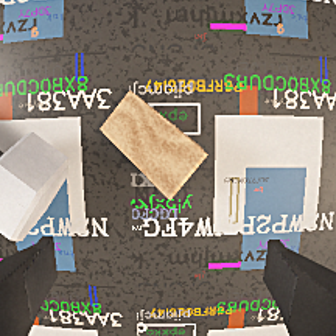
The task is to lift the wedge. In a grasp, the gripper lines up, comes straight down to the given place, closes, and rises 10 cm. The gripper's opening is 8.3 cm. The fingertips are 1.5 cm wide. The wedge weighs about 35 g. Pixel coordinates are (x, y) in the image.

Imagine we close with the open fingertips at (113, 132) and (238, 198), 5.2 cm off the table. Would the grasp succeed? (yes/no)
no
